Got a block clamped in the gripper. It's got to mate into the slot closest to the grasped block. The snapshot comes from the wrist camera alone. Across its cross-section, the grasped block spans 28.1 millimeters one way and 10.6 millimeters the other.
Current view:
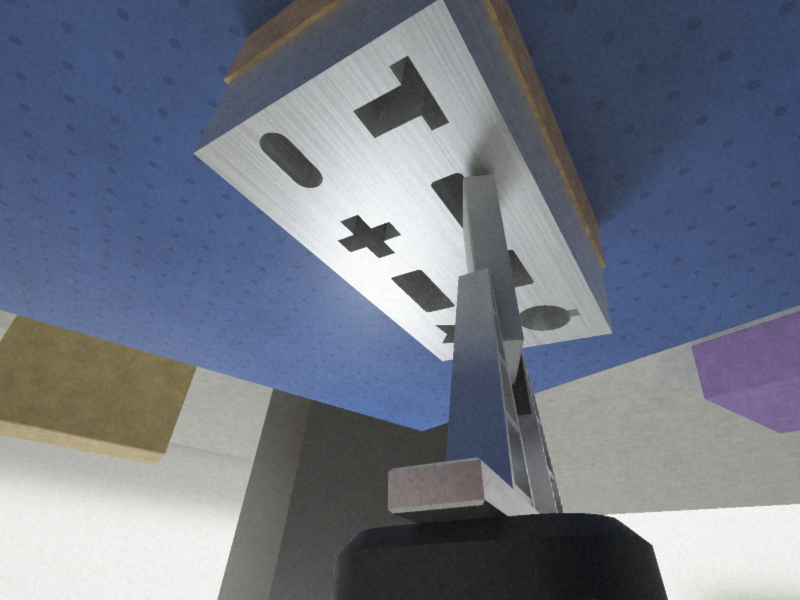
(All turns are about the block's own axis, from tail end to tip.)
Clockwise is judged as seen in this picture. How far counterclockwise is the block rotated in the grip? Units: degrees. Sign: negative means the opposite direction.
-18

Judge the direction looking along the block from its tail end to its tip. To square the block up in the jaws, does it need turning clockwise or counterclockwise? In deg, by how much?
18° counterclockwise

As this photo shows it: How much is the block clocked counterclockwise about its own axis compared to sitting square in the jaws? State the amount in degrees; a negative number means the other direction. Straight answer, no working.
-18

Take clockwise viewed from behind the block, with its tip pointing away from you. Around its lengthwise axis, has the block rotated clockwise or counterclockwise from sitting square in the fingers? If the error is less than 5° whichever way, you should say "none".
Clockwise
